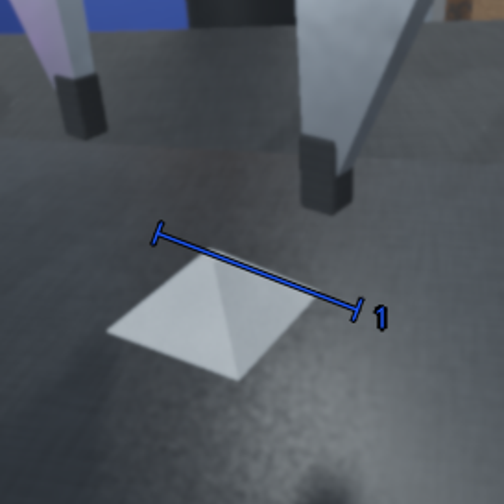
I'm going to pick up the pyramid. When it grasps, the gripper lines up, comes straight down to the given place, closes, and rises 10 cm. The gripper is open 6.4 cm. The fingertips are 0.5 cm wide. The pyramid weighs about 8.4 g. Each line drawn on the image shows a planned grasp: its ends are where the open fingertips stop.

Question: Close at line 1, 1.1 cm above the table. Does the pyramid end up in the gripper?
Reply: No
